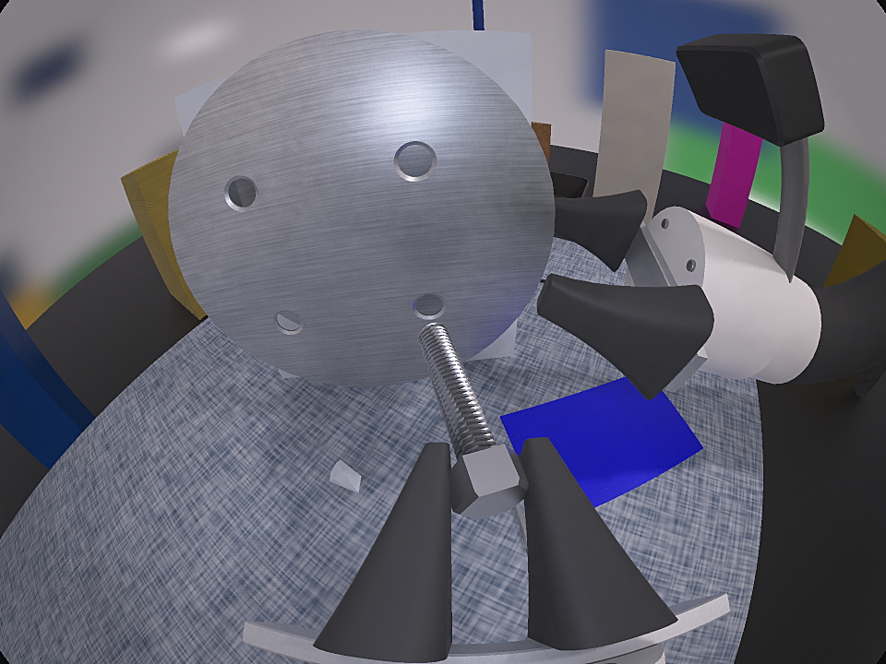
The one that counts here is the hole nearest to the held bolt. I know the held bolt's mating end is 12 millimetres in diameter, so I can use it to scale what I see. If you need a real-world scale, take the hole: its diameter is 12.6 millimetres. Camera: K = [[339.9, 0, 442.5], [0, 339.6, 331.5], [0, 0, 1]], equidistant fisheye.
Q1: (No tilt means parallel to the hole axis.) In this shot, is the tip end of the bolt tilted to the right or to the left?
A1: It's tilted to the left.
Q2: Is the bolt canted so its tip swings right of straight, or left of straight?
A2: Left
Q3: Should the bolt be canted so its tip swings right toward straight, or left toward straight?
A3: Right
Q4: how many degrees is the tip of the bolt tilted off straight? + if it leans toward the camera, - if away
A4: -3°
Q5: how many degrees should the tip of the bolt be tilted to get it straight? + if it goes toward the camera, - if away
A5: +3°
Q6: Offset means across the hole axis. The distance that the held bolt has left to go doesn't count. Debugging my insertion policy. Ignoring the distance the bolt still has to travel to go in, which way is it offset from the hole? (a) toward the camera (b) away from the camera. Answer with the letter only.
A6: a
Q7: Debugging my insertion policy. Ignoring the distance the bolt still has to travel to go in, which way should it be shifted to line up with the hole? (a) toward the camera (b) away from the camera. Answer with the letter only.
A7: b
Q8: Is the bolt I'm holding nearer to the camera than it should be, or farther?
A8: It's nearer than it should be.
